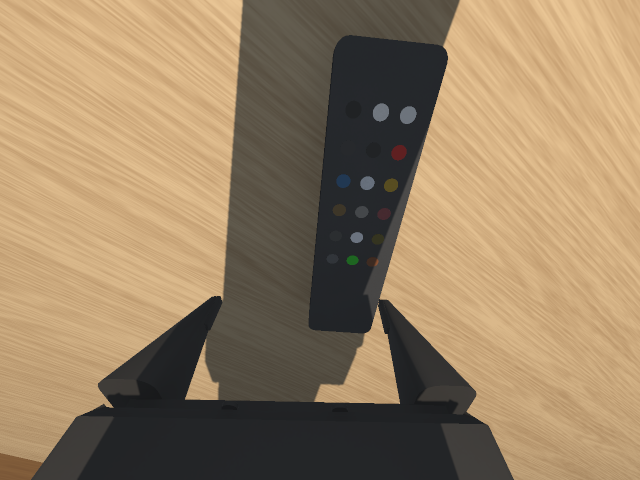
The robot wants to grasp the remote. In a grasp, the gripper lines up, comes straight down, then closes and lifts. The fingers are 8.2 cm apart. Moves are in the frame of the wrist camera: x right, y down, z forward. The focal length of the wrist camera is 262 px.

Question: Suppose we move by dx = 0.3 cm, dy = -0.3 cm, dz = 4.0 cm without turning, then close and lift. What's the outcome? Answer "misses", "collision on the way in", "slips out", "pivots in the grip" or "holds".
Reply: collision on the way in

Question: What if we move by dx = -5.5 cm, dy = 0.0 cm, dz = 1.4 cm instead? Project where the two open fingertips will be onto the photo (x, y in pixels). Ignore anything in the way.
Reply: (135, 293) and (277, 296)

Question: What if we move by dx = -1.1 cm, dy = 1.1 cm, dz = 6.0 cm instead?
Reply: (237, 296) and (346, 298)

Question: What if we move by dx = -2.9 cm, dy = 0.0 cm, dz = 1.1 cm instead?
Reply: (177, 294) and (322, 297)

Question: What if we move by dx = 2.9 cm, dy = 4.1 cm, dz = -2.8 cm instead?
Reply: (266, 413) and (463, 417)

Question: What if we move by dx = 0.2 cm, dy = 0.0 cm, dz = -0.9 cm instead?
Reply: (218, 303) and (386, 306)

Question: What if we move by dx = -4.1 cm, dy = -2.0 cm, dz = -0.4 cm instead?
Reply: (138, 261) and (298, 264)
